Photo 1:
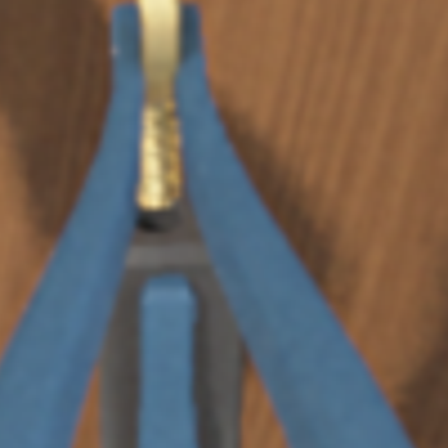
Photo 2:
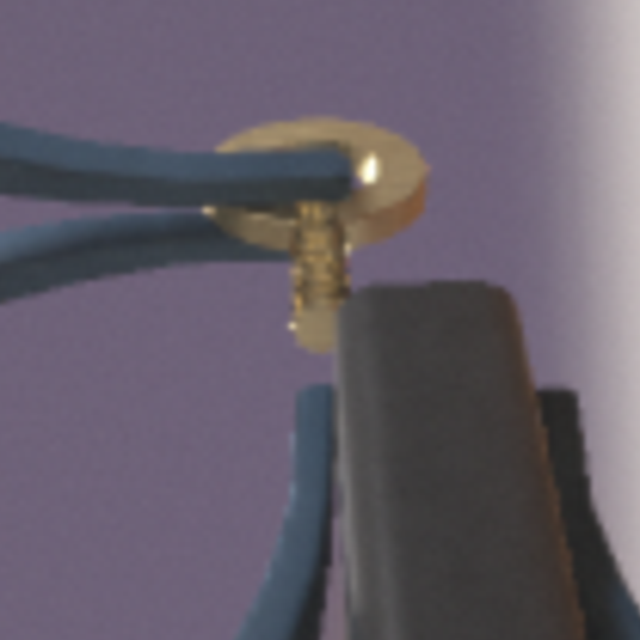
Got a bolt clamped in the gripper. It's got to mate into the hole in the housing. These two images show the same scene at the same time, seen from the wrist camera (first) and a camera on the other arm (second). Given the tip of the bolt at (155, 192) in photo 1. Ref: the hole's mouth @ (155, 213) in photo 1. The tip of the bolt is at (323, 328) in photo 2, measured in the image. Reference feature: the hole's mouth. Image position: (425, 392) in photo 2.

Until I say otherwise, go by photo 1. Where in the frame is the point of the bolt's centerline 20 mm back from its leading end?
(156, 71)

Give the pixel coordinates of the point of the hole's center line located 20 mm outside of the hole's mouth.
(155, 101)

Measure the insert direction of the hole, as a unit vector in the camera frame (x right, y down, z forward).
[0.05, 0.83, 0.56]

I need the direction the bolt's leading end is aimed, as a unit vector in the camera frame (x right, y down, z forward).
[0.05, 0.83, 0.56]

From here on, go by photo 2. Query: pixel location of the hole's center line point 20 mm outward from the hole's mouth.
(411, 282)

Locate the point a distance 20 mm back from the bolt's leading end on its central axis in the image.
(317, 228)

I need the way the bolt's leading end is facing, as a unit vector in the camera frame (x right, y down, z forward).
[-0.02, 0.57, -0.82]

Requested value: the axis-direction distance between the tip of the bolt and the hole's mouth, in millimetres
12.0

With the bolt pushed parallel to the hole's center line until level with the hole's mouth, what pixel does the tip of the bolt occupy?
(326, 396)

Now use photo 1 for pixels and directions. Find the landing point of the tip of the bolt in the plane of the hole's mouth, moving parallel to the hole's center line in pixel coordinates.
(155, 258)

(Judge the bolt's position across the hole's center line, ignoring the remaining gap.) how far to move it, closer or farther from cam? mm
farther, 9.2 mm

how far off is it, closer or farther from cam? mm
closer, 9.2 mm

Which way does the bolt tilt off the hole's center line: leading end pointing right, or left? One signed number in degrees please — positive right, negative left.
0

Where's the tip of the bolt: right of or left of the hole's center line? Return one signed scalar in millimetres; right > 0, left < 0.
0.1
